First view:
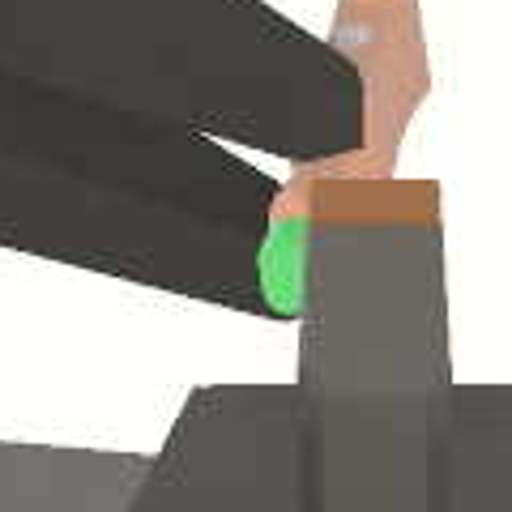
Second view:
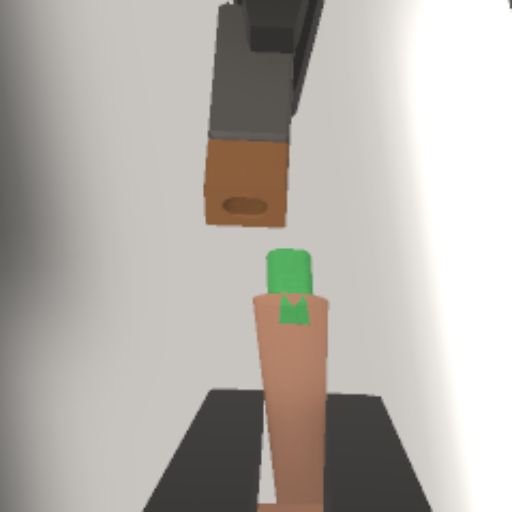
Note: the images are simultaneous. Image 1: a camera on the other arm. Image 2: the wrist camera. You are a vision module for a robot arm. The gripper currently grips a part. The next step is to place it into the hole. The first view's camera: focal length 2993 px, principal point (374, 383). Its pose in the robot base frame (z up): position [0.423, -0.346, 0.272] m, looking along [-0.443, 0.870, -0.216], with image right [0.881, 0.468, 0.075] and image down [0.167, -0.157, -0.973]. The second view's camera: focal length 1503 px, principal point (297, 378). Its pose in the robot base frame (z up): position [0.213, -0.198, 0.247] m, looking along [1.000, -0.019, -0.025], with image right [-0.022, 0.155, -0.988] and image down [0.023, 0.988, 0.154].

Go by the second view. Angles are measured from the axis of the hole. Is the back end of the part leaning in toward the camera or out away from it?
away
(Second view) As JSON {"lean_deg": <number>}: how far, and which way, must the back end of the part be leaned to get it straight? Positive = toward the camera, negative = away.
{"lean_deg": 5}
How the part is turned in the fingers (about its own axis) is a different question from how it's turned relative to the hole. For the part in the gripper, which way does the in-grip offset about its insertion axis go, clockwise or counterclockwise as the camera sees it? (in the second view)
clockwise
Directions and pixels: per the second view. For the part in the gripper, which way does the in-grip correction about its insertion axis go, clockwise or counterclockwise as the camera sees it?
counterclockwise
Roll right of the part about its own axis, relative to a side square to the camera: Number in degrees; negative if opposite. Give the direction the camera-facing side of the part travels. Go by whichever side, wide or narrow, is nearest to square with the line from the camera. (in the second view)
+12
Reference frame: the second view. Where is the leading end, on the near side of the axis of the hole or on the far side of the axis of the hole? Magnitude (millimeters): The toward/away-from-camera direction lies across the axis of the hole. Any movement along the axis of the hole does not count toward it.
Near side, 4.8 mm
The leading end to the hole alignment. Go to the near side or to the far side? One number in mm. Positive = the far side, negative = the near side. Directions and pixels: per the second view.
+4.8
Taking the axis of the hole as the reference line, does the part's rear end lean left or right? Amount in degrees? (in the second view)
Right, 5°
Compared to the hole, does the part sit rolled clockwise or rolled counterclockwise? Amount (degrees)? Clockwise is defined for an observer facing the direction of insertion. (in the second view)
Clockwise, 9°
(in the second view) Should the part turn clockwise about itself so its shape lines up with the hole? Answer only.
No
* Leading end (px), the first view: (285, 276)
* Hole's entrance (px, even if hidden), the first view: (374, 254)
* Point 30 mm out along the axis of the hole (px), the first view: (374, 72)
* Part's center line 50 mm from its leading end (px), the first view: (372, 70)
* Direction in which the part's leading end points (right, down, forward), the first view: [-0.09, 0.31, -0.95]
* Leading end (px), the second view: (288, 255)
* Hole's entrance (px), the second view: (245, 207)
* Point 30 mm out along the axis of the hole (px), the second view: (227, 489)
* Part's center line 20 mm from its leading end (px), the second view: (298, 461)
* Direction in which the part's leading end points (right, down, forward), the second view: [-0.04, -0.91, 0.41]
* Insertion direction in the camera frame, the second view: [0.04, -0.87, 0.49]
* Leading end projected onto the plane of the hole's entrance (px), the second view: (292, 180)
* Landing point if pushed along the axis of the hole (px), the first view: (280, 338)
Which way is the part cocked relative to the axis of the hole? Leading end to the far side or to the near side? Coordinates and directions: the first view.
Near side
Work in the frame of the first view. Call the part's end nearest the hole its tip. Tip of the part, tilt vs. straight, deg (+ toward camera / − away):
4°
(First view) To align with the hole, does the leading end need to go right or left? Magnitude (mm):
Right, 4.4 mm
